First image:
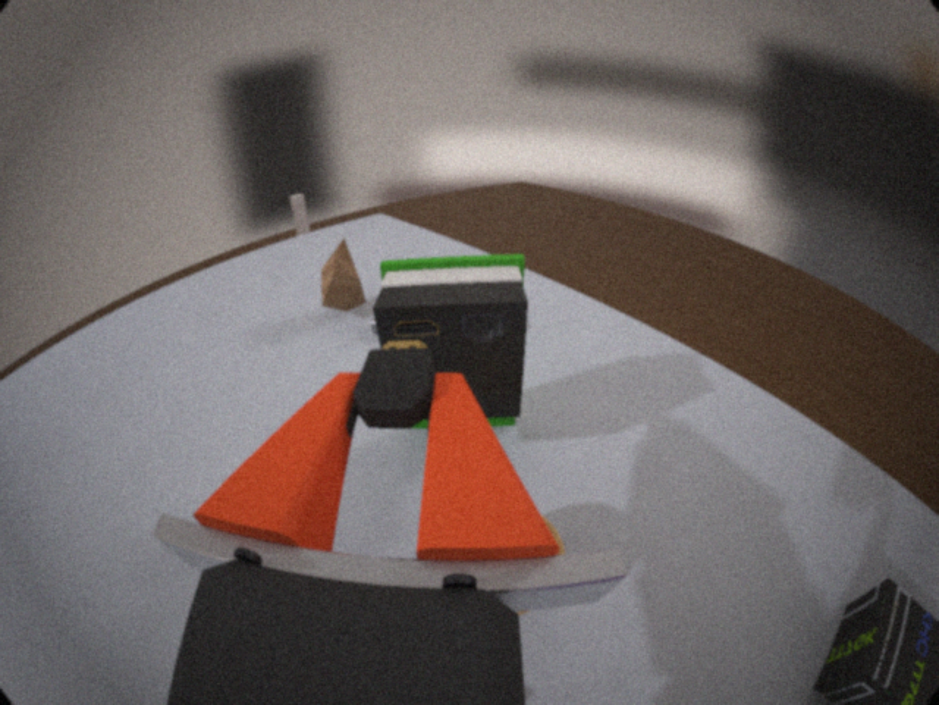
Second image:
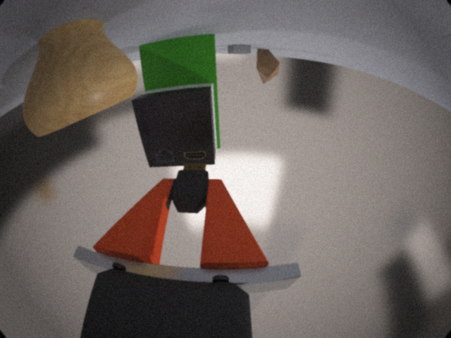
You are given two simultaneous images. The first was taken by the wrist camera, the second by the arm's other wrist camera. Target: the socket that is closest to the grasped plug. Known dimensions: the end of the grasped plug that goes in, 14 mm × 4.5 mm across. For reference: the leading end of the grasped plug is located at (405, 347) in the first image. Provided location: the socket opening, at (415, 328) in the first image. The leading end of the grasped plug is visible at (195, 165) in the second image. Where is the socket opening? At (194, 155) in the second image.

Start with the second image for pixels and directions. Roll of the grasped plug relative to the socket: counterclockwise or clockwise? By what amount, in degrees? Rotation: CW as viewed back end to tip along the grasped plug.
3 degrees clockwise
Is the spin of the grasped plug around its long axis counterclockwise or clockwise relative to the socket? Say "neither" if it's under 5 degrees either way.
neither
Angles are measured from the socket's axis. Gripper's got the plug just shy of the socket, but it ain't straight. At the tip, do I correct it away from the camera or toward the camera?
Away
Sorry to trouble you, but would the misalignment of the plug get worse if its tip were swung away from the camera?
No
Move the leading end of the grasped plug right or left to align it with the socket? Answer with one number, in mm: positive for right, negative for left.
-2.2
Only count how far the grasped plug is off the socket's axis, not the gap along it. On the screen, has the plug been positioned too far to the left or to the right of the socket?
It has been positioned too far to the right.
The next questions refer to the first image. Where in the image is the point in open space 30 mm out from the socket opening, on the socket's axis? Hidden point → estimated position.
(404, 386)
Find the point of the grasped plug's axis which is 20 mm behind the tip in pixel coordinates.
(396, 383)
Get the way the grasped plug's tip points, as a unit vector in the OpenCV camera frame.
[-0.04, -0.49, 0.87]
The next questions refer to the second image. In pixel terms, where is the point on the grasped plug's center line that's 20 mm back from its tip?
(191, 188)
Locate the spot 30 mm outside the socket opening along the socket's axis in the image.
(188, 183)
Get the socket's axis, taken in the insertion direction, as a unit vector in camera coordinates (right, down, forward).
[-0.02, -0.58, 0.82]
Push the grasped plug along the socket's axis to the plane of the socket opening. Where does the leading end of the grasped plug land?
(197, 156)
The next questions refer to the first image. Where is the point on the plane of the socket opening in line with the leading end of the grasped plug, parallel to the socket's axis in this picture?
(409, 327)
